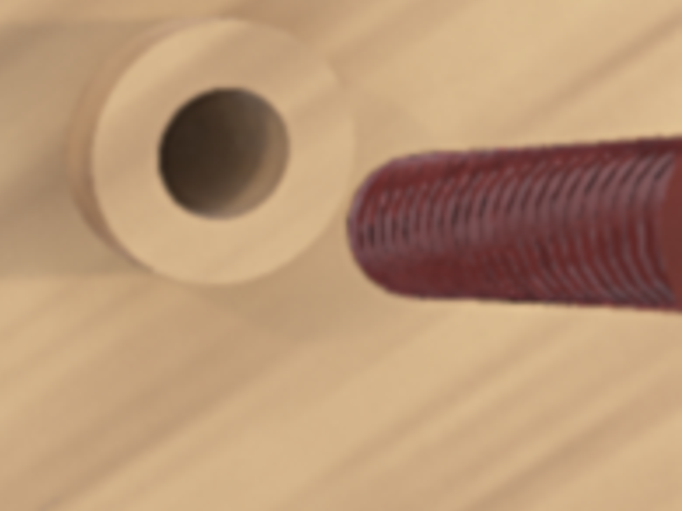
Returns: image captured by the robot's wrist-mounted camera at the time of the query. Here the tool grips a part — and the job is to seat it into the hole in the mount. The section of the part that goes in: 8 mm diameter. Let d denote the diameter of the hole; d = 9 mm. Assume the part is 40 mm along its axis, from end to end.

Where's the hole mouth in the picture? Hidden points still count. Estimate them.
[223, 154]
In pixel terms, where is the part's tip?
[415, 225]
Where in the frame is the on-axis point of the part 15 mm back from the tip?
[562, 225]
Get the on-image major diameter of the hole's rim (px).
139
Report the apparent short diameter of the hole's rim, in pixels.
127
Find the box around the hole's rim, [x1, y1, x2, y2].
[157, 86, 289, 220]
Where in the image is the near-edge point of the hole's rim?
[160, 137]
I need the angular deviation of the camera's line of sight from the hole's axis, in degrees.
21.1
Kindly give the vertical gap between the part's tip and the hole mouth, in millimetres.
36.9
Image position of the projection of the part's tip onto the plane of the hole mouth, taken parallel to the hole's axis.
[175, 159]
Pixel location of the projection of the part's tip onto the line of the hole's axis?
[475, 219]
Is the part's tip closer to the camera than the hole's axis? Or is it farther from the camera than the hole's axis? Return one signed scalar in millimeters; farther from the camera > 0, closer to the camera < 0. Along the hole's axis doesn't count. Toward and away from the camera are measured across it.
-3.0
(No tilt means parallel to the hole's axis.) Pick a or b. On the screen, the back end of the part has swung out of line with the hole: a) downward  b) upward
b
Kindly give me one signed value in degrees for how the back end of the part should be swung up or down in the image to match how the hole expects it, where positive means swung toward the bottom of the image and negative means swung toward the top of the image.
+7.2°
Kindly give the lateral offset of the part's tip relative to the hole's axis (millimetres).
3.2
